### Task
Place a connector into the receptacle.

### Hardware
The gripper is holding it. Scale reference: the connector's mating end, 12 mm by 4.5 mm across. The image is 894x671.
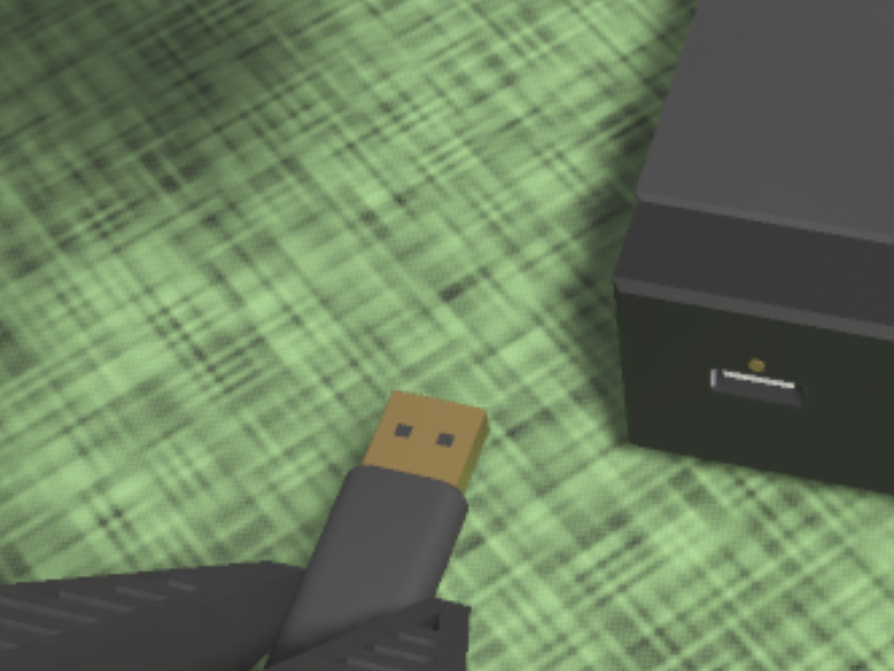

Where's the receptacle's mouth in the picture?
[757, 387]
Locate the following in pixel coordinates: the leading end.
[441, 409]
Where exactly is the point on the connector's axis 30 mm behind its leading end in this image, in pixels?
[357, 614]
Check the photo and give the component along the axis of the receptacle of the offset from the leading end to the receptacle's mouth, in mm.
28 mm
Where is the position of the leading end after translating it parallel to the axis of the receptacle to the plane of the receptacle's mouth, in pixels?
[506, 232]
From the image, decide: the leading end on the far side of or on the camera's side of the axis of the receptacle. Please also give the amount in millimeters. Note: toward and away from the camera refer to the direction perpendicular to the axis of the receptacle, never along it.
camera's side, 16 mm
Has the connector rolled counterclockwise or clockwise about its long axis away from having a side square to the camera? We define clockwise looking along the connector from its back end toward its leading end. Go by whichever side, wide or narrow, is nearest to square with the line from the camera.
counterclockwise
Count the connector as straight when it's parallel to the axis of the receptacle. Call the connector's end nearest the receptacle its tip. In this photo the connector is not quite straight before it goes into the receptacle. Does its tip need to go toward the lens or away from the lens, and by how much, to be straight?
Toward the lens, 2°
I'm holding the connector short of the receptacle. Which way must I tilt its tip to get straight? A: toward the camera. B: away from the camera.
A
